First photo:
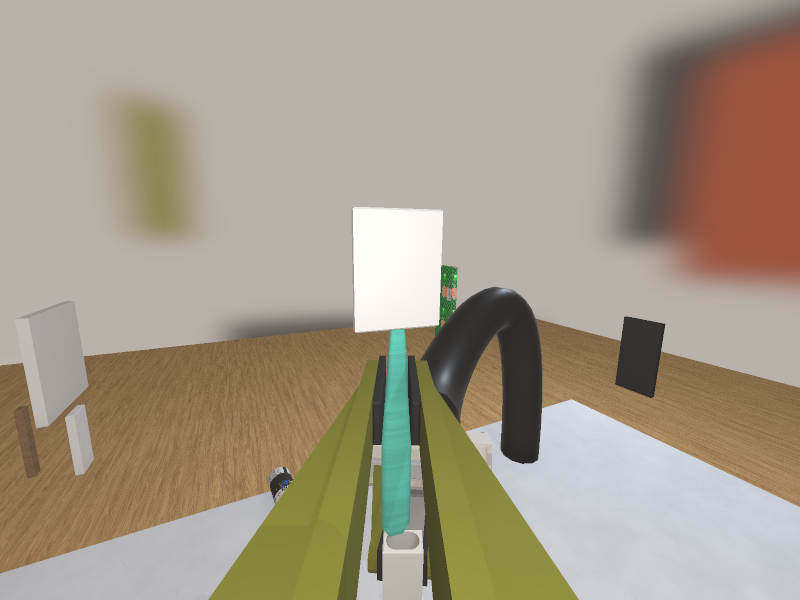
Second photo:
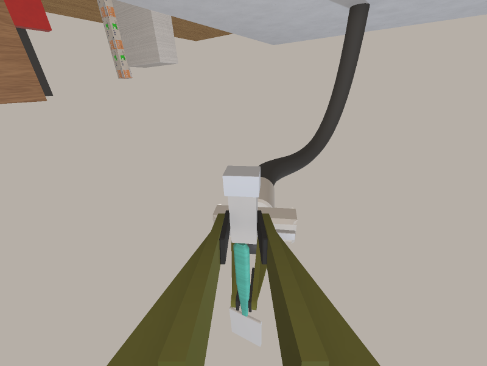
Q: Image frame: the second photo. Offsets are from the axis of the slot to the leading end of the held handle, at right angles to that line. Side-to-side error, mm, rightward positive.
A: -2.8 mm

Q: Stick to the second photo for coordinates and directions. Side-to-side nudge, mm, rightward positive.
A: 2.8 mm

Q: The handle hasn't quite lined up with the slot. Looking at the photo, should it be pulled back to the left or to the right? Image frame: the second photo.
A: It should be pulled back to the right.
